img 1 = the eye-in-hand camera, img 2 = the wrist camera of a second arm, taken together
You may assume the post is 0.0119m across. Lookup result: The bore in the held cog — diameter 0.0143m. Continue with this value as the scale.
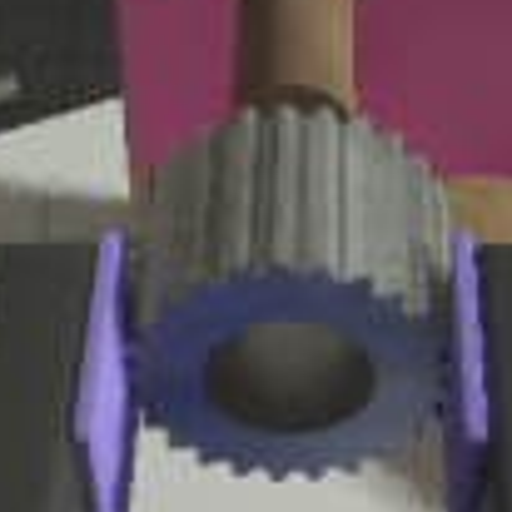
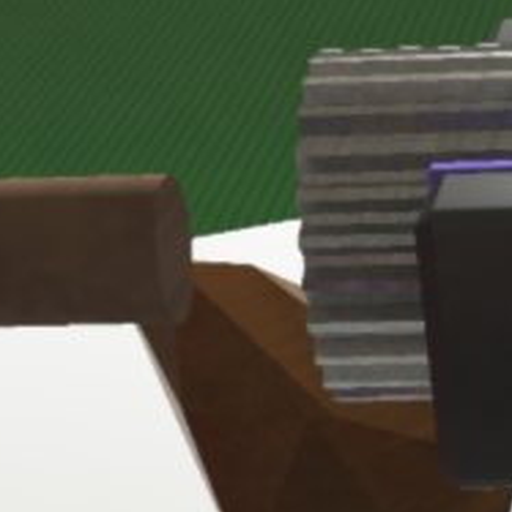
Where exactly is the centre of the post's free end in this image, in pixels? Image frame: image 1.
x=291, y=132
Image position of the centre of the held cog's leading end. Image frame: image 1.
x=293, y=220
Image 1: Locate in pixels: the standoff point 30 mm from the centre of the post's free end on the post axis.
x=284, y=376
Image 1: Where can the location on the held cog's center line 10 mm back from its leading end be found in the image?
x=290, y=304
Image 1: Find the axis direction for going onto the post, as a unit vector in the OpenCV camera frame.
[0.00, -0.70, 0.71]
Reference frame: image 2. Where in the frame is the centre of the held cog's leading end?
x=331, y=229
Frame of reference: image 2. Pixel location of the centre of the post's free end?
x=175, y=249
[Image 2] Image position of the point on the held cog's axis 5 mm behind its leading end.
x=392, y=227
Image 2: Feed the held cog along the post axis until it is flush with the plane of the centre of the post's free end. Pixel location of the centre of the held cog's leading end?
x=174, y=233
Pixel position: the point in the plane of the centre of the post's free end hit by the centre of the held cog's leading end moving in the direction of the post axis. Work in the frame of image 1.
x=295, y=122
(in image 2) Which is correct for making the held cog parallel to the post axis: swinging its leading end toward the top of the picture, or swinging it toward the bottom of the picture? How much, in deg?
0°
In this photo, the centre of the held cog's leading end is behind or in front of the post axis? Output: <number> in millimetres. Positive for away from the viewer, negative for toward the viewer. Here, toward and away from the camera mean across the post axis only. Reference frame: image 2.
0.0
